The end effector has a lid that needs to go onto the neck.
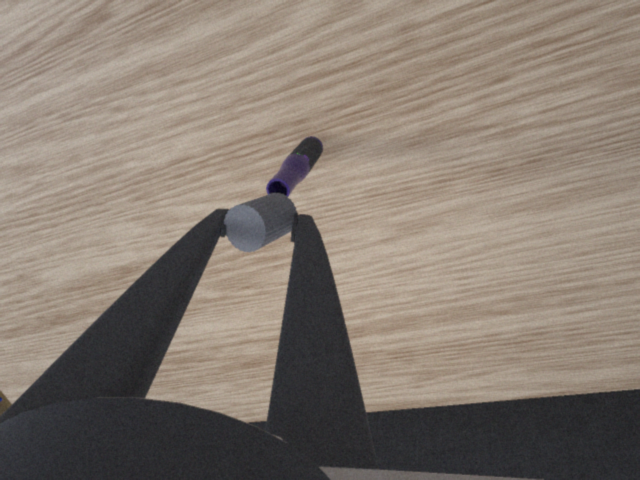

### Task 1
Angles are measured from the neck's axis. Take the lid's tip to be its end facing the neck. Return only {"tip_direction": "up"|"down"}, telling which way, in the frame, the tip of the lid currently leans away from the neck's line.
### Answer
{"tip_direction": "down"}

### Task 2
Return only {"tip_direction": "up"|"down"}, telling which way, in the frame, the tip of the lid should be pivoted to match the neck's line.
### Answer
{"tip_direction": "up"}

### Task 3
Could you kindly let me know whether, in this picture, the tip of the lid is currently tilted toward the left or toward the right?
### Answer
The tip is tilted toward the right.

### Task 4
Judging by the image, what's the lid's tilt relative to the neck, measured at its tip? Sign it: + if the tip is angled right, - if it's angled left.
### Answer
13°

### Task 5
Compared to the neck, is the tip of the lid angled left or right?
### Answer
Right.

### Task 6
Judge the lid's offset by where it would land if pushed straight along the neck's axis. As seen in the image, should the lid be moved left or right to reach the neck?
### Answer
Left

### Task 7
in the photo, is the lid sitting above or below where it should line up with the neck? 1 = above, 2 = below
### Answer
2

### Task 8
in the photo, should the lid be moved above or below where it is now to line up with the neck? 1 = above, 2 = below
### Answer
1
